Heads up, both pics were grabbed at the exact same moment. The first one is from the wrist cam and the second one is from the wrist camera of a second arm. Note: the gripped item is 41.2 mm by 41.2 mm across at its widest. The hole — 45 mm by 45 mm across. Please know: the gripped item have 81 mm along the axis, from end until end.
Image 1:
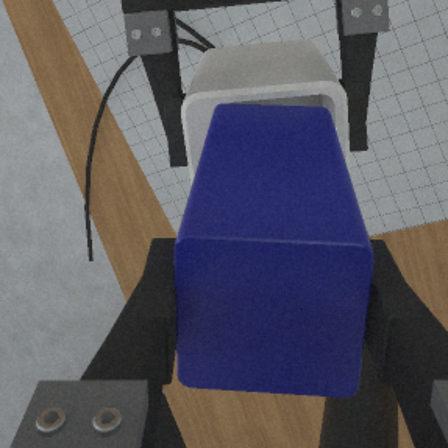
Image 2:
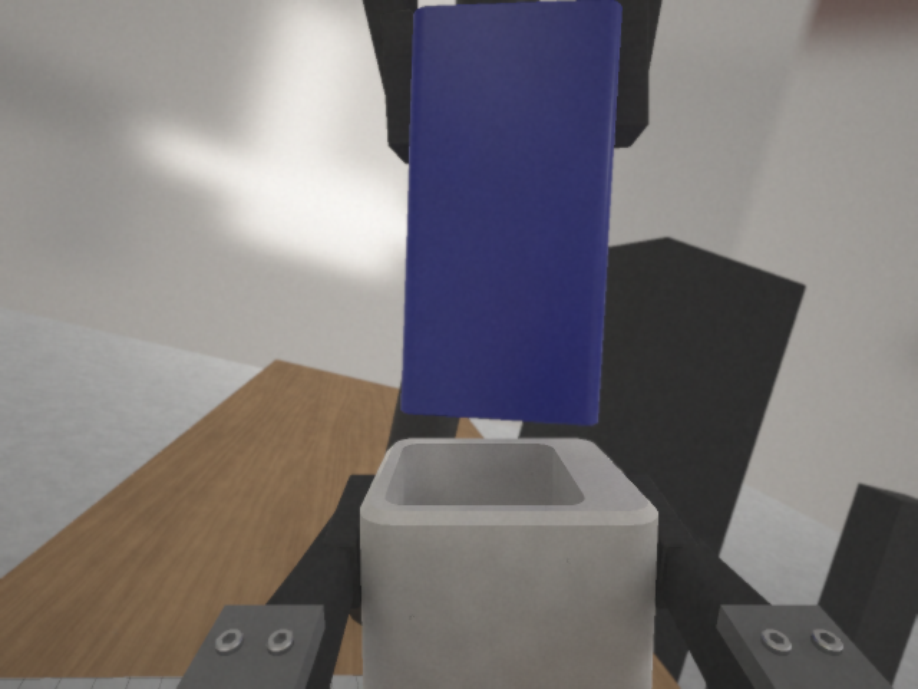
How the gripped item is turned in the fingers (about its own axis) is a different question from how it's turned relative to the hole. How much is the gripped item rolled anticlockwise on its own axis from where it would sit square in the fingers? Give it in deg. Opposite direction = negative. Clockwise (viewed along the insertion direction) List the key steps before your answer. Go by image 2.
Across its tip, its midline runs from (419, 397) to (584, 407)
Square in the fingers, that would run from (419, 397) to (584, 407)
So it's rolled about 0°
=> 0

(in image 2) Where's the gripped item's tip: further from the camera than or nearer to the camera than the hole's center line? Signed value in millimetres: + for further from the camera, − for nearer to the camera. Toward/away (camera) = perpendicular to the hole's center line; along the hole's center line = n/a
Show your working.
Image 2: tip at (500, 402), hole at (481, 469)
Image 1: tip at (270, 157), hole at (280, 151)
Let g be the gap along the axis, d the offset away from image 2's camera, and s the offset to the right in image 2
s ≈ 4.7 mm
In image 2 it looks 15.9 mm out along the axis: 0.94 g + 0.34 d - 0.01 s = 15.9
In image 1 it looks 1.7 mm out along the axis: 0.4 g + 0.91 d - 0.1 s = 1.7
Solving: g = 19.1 mm, d = -6.0 mm
=> -6.0

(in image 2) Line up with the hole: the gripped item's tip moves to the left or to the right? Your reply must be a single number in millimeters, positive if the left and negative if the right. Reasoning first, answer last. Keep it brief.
Tip at (500, 402), hole at (481, 469)
Gap along the axis ≈ 19.0 mm
Pushed straight in, it lands at (499, 477)
Its miss has a component of 18.4 px to the right
Scale that way ≈ 3.93 px/mm
Offset = 18.4 / 3.93 = 4.7 mm
=> +4.7

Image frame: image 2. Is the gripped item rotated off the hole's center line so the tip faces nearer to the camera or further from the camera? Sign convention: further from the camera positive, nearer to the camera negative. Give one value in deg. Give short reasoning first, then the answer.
If it were straight, the gripped item would be seen about 78° from end-on
It's seen about 80° from end-on
Its tail end leans 80 - 78 = 2° further from the camera, so its tip points nearer to the camera
=> -2

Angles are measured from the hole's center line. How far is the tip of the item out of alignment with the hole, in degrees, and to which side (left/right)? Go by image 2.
2 degrees, left

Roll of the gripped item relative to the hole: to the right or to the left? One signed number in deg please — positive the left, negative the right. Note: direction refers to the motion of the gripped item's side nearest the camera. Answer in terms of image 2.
+7

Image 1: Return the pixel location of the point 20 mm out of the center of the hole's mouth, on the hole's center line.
(283, 173)

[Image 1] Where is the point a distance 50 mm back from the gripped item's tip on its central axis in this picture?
(270, 237)

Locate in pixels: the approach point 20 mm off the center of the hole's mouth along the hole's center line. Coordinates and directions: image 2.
(481, 393)

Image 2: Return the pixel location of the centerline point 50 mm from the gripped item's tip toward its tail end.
(509, 194)

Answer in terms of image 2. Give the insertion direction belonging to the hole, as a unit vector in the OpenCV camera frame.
[0.00, 1.00, 0.09]

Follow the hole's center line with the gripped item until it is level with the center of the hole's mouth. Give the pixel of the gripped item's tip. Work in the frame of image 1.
(268, 138)
